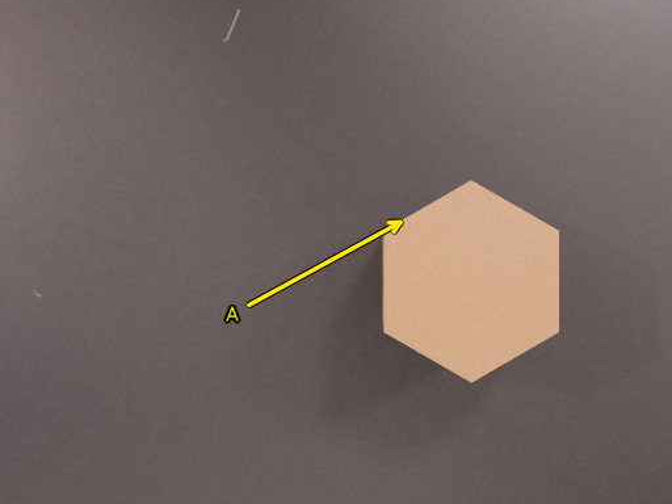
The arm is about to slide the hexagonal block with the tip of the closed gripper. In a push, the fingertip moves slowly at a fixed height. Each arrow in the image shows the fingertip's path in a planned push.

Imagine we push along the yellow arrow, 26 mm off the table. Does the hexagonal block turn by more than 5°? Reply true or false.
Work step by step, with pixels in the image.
The push goes from [248, 305] to [400, 222].
In the image, it goes mostly right.
The center of mass is at [462, 280].
The push's line passes above the center of mass.
Pushing right, above the center of mass, turns it clockwise.
Answer: true
